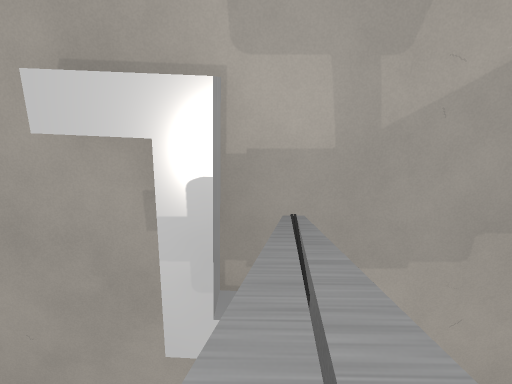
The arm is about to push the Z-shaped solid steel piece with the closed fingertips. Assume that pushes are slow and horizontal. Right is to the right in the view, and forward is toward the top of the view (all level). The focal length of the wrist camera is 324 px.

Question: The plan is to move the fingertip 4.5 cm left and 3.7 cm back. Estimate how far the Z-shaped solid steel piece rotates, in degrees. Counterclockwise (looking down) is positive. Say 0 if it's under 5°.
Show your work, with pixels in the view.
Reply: The push goes from (292, 235) to (176, 318).
In the view, it goes mostly left.
The center of mass is at (191, 226).
The push's line passes below the center of mass.
Pushing left, below the center of mass, turns it clockwise.
Answer: -20

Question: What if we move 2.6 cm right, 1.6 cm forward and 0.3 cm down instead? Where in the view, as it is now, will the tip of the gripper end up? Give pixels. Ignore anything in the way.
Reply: (368, 189)

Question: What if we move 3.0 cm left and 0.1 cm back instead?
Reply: (207, 237)
